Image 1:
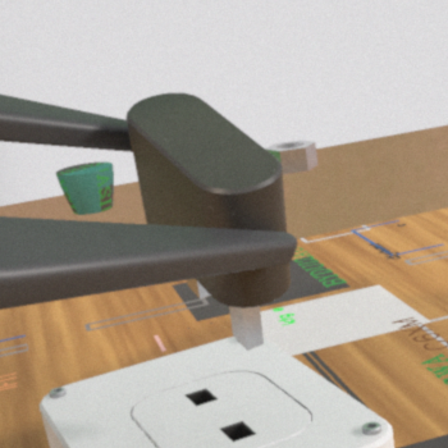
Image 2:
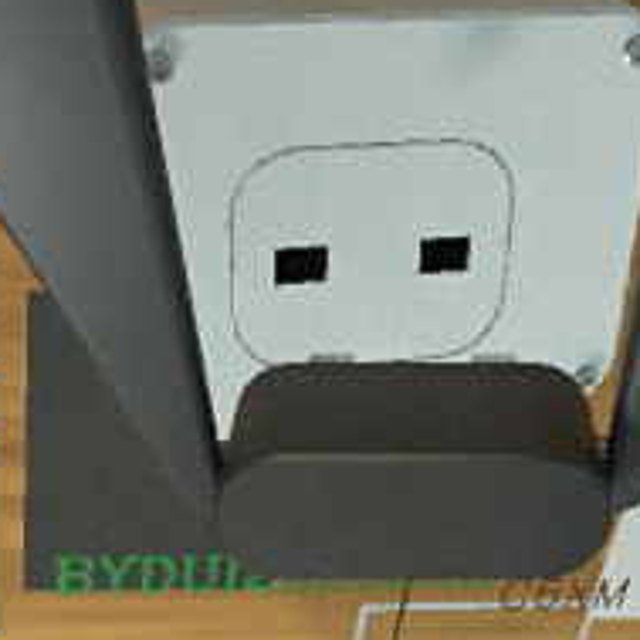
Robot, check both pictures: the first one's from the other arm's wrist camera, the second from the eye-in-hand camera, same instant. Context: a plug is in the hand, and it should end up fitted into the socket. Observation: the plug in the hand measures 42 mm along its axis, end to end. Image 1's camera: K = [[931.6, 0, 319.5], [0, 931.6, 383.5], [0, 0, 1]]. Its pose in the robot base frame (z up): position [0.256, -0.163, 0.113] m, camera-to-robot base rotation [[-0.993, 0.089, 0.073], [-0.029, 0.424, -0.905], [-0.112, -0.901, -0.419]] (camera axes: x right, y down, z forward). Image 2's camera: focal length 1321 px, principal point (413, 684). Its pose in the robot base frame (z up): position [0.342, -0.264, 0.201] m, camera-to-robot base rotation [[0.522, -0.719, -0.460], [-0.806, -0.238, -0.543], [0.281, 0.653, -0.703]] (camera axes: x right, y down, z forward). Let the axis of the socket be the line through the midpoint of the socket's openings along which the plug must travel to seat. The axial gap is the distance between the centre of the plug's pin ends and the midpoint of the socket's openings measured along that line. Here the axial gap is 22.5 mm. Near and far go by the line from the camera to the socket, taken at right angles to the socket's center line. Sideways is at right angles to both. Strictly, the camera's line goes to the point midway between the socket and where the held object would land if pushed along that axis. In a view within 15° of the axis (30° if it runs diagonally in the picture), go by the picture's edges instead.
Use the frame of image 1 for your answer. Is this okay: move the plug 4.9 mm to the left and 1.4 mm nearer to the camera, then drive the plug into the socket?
No. Tilt the plug's tail end 17° further from the camera, pivoting on its leading end. Twist it 3° clockwise, as seen from its tail end. Then make that move, and slide it straight in.
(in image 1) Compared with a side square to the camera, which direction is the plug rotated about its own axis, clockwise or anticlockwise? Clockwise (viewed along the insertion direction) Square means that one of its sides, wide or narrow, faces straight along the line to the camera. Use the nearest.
Anticlockwise
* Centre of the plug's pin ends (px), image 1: (224, 315)
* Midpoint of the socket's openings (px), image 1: (218, 413)
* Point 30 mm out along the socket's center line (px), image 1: (196, 288)
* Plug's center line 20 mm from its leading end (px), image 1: (213, 237)
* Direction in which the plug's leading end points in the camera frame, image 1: [0.04, 0.75, 0.66]
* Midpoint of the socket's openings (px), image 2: (374, 260)
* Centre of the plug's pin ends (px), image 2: (413, 365)
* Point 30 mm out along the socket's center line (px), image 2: (433, 357)
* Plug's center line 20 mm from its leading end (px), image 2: (413, 431)
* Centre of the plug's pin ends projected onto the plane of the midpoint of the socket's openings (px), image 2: (371, 293)
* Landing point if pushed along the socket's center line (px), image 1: (239, 407)
